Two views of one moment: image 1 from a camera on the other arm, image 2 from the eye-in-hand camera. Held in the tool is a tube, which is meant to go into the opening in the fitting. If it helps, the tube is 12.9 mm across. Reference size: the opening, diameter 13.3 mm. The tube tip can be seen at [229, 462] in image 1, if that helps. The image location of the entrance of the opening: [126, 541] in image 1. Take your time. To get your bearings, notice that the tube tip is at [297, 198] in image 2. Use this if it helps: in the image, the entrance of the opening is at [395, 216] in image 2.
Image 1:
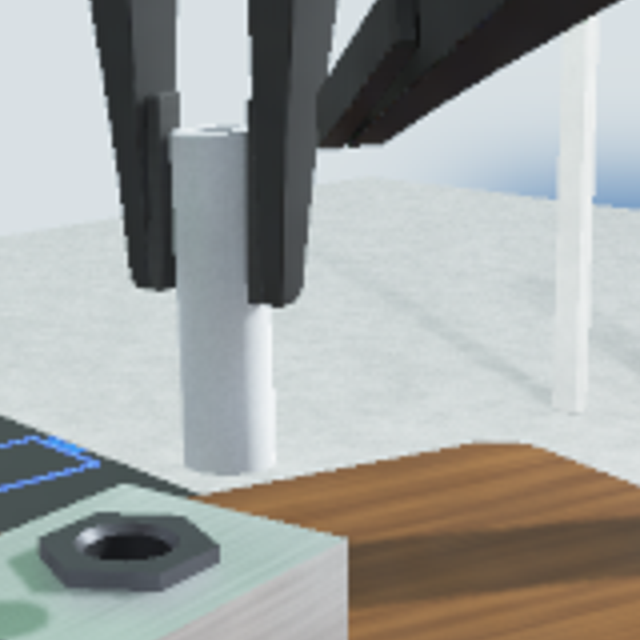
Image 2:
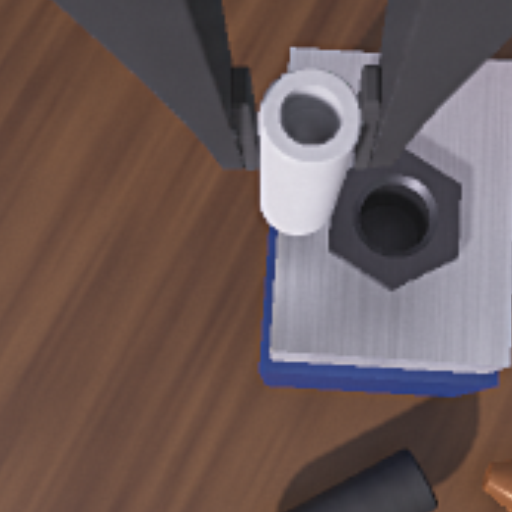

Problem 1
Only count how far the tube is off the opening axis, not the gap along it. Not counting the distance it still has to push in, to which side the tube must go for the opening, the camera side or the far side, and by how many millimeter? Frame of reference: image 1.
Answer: To the far side, 10.3 mm.

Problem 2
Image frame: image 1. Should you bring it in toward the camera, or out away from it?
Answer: Out away from it

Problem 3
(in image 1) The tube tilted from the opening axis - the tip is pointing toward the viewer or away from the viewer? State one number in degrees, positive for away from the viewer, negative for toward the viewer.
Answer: -2

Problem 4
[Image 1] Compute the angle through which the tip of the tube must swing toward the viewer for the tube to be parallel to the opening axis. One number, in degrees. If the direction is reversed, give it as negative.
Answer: -2

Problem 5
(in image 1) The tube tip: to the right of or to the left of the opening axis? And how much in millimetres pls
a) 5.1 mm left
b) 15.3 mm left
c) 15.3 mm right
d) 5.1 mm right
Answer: c

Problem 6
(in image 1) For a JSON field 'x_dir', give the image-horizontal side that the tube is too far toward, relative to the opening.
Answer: right
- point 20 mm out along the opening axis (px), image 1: [122, 415]
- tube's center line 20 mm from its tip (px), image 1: [224, 325]
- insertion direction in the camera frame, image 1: [0.05, 0.97, 0.23]
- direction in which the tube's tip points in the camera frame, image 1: [0.06, 0.98, 0.20]
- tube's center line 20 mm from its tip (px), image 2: [302, 169]
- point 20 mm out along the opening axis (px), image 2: [408, 190]
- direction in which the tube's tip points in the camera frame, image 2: [-0.05, 0.15, 0.99]
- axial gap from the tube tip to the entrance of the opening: 15.7 mm
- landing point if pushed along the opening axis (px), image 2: [297, 218]
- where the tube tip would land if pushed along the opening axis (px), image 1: [231, 565]
